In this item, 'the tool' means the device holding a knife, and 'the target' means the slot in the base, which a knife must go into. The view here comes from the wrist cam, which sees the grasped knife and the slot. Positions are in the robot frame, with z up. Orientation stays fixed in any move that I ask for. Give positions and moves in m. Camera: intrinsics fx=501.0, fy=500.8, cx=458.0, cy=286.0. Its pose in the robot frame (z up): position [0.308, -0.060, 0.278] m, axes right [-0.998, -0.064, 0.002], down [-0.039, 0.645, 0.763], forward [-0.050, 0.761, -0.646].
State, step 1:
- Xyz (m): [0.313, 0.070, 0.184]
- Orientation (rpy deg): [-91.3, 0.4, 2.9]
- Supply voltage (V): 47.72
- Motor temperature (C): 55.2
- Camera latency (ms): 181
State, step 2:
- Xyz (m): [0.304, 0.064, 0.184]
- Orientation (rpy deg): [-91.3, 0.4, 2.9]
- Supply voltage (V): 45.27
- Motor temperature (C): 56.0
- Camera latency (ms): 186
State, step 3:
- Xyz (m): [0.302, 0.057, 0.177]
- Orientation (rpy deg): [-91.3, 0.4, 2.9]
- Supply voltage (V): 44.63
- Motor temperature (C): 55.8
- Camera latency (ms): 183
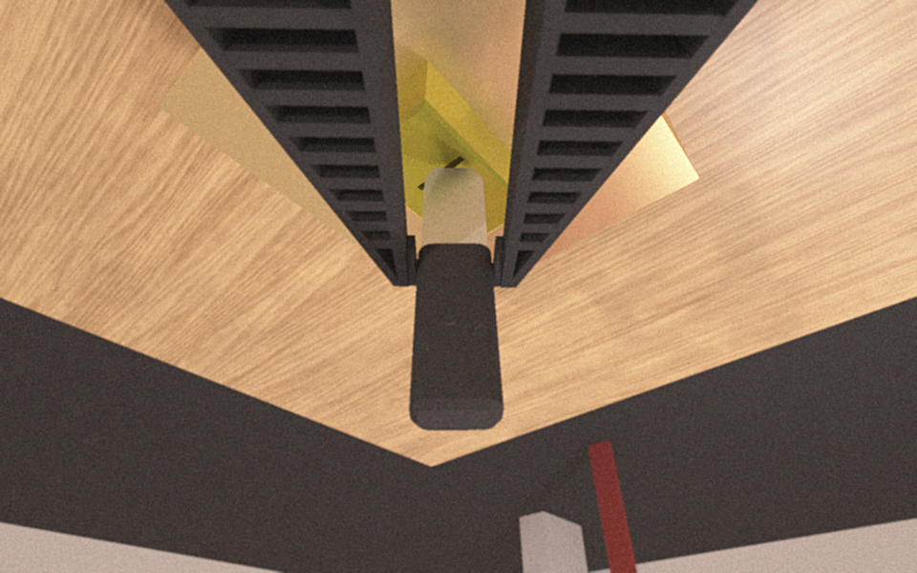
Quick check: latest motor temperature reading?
55.8 C

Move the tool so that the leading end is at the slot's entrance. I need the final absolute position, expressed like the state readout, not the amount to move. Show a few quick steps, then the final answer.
Now at [0.302, 0.057, 0.177]
Move by [0.005, 0.004, -0.002]
x: 0.302 + 0.005 = 0.307
y: 0.057 + 0.004 = 0.061
z: 0.177 - 0.002 = 0.175
So: [0.307, 0.061, 0.175]

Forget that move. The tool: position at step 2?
[0.304, 0.064, 0.184]

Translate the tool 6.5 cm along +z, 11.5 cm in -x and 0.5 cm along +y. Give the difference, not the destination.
[-0.115, 0.005, 0.065]
